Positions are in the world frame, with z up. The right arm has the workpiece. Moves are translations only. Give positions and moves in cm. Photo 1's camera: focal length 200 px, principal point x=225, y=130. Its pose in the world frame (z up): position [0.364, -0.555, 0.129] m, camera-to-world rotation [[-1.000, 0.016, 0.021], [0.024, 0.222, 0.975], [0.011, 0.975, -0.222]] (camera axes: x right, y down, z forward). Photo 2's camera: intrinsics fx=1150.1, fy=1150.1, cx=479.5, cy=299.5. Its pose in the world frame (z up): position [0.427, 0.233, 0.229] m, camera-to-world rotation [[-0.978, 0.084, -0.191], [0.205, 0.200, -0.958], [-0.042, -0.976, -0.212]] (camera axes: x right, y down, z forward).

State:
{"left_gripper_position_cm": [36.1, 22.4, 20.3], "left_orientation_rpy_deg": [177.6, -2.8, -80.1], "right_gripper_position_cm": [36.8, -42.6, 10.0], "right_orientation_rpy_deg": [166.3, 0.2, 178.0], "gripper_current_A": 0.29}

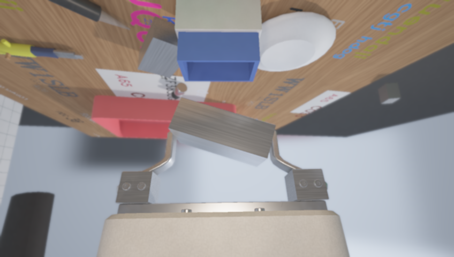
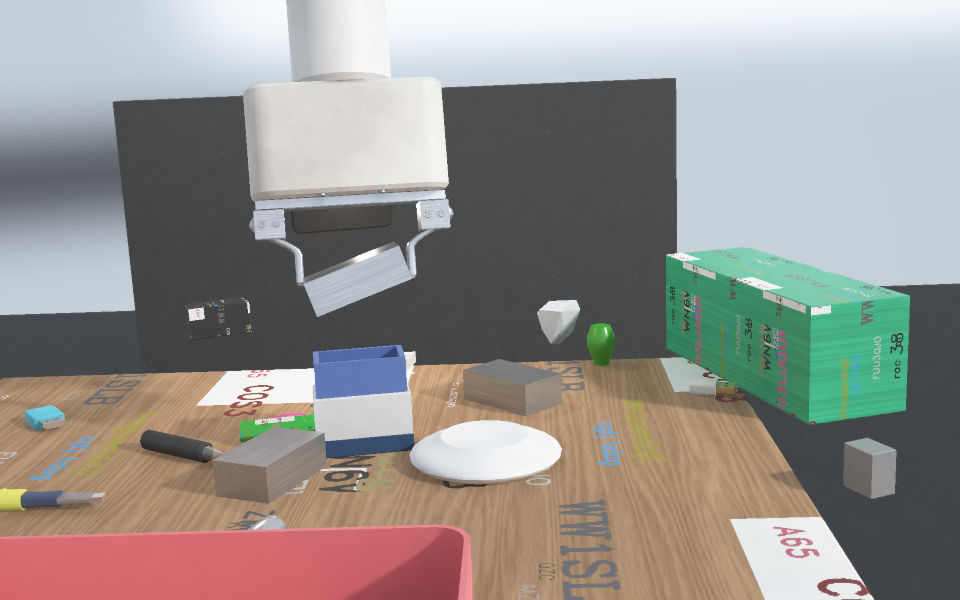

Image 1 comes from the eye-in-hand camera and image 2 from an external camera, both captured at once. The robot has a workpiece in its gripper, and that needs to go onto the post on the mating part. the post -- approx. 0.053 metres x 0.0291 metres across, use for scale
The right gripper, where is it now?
[36.8, -42.6, 10.0]
